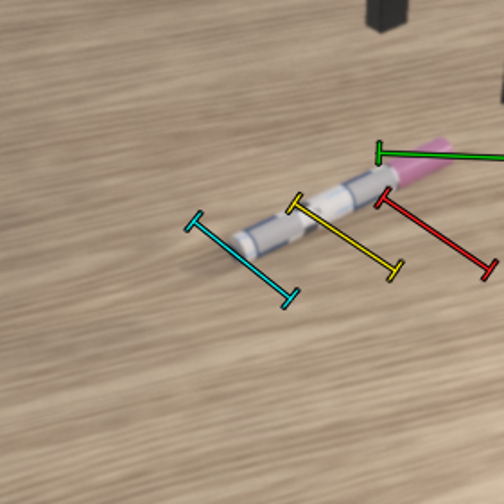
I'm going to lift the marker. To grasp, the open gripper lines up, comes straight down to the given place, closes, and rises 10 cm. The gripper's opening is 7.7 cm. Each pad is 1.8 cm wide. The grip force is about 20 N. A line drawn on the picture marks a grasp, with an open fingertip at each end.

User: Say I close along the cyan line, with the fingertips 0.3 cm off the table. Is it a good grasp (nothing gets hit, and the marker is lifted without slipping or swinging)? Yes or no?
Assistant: Yes
